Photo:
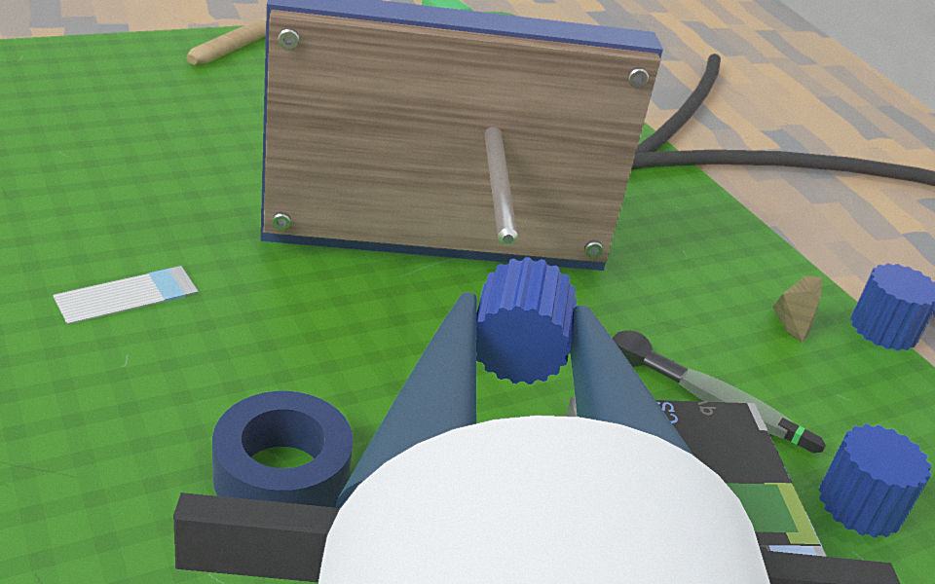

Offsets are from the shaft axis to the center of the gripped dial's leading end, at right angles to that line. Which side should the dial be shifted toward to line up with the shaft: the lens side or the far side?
the lens side

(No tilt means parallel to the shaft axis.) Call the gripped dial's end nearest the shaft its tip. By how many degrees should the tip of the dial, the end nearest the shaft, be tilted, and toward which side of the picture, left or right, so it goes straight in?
12° to the left

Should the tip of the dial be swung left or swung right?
It should be swung left.

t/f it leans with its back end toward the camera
true

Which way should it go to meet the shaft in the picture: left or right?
Left

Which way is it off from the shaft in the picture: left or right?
Right
